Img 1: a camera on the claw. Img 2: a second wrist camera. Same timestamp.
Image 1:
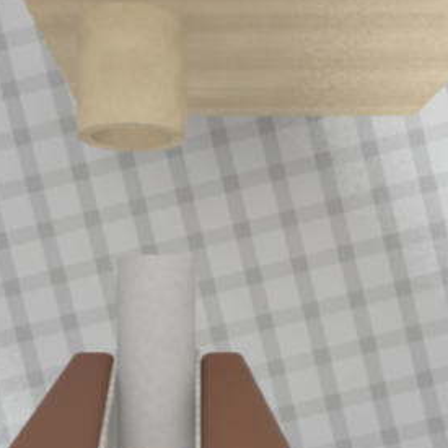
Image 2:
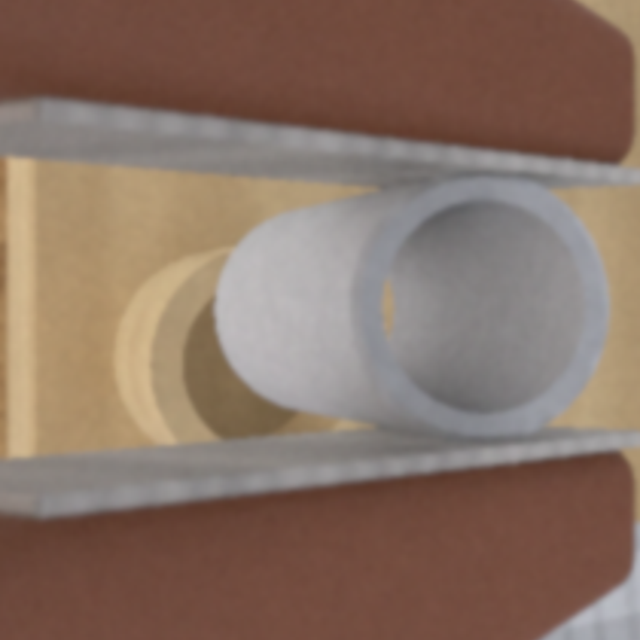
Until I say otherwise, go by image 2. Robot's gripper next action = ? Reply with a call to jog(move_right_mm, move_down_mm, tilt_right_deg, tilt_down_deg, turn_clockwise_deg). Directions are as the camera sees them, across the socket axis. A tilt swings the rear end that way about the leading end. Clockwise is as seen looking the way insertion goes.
jog(1.4, 3.2, 0, 0, 0)
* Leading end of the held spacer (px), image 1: (155, 259)
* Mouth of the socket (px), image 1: (131, 138)
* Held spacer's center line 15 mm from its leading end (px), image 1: (156, 373)
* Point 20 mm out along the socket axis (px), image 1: (132, 289)
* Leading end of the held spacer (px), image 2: (317, 309)
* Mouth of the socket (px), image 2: (273, 364)
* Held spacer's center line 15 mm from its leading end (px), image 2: (405, 308)
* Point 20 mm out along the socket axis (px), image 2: (365, 376)
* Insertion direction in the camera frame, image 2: [-0.40, 0.00, 0.92]
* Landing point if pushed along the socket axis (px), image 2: (250, 309)
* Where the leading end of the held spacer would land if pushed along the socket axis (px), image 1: (155, 135)
